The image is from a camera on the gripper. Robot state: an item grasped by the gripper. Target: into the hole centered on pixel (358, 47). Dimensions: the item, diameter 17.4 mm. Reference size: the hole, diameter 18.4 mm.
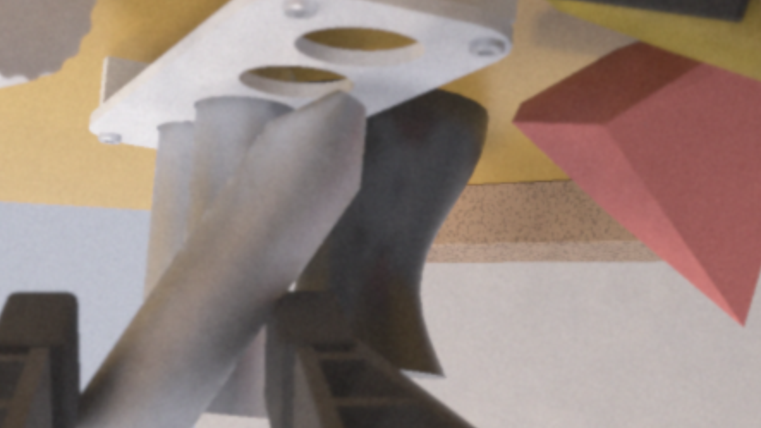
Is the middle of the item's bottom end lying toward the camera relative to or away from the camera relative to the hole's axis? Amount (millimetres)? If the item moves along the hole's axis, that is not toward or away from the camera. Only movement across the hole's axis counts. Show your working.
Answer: Tip at [351, 99], hole at [358, 47]
Gap along the axis ≈ 3.6 mm
Pushed straight in, it lands at [353, 76]
Its miss has a component of 29.2 px away from the camera
Scale that way ≈ 2.0 px/mm
Offset = 29.2 / 2.0 = 14.6 mm
Answer: 14.6 mm away
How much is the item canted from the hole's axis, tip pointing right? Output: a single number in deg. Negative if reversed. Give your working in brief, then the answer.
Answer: Tip at [351, 99]
50 mm back along its center line: [166, 367]
If it were straight, that would be at [324, 426]
The difference has a component of 164.0 px left
At about 6.56 px/mm, that's 164.0 / 6.56 = 25.0 mm
Its tail end leans asin(25.0 / 50) = 30° that way, so its tip points right
Answer: 30
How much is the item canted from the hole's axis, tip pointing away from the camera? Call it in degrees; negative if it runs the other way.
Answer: -3
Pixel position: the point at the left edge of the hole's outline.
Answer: [293, 44]
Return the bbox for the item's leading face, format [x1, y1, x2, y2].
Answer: [336, 89, 366, 110]
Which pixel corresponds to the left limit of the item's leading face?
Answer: [336, 89]
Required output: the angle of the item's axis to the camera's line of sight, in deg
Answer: 80
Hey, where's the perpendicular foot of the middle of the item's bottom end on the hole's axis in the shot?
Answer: [356, 72]
